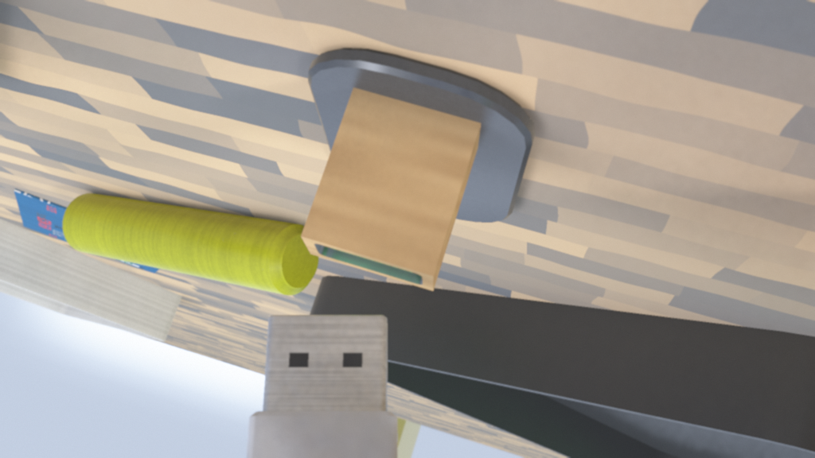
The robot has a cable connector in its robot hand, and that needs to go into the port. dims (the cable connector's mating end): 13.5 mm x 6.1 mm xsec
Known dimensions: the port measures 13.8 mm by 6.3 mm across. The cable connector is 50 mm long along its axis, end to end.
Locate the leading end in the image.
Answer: (329, 323)

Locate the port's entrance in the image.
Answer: (369, 264)

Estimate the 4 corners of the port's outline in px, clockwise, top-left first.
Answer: (313, 242), (422, 275), (422, 285), (319, 254)

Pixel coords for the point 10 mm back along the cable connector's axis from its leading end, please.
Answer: (326, 408)

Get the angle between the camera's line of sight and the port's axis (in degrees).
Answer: 79°

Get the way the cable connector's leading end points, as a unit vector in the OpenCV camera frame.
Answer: [0.00, -0.90, 0.44]

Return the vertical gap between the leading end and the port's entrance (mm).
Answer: 9 mm

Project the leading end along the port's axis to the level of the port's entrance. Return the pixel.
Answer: (353, 251)

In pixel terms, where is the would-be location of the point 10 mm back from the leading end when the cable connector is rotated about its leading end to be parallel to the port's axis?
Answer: (301, 406)

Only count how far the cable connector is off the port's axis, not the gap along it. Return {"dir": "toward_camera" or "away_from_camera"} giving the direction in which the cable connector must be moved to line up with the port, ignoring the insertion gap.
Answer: {"dir": "away_from_camera"}

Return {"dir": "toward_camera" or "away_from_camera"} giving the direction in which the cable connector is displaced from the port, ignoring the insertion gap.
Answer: {"dir": "toward_camera"}

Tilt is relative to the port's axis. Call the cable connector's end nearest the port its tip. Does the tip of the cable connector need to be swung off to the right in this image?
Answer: Yes.

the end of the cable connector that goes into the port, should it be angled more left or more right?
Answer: right

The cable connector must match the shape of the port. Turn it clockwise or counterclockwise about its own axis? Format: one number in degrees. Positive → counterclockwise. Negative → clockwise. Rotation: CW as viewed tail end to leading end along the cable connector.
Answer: 0

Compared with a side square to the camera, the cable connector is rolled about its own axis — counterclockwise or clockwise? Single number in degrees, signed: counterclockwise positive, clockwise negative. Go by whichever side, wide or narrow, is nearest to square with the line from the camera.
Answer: +5

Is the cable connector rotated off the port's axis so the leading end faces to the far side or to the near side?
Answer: Far side

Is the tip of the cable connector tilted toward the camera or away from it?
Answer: away
